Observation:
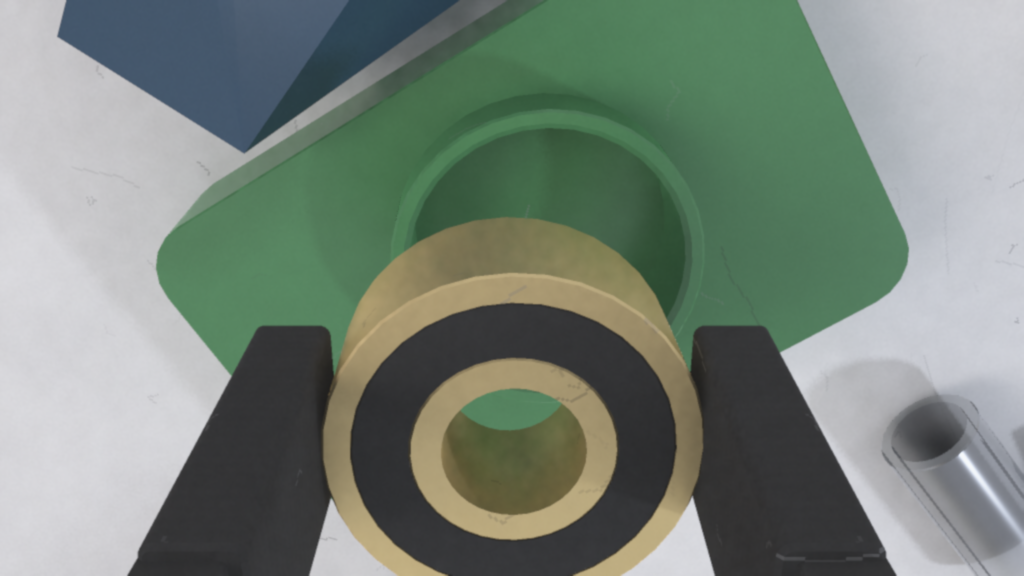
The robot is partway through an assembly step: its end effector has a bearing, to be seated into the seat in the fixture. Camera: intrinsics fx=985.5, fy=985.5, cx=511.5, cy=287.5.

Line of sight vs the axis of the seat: 22 degrees
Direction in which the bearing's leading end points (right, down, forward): [-0.03, -0.37, 0.93]
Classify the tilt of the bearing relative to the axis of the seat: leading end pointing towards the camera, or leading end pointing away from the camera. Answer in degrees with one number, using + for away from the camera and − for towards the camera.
1
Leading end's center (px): [509, 375]
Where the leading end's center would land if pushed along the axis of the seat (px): [502, 287]
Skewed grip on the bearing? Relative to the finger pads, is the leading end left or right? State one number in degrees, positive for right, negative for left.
-2
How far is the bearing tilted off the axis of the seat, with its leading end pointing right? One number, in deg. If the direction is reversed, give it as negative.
0
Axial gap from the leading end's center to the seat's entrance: 30.1 mm
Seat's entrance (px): [548, 266]
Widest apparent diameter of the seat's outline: 277 px
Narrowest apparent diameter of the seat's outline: 256 px
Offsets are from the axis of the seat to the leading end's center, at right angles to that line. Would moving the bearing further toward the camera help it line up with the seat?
Yes
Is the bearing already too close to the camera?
No
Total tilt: 1 degree
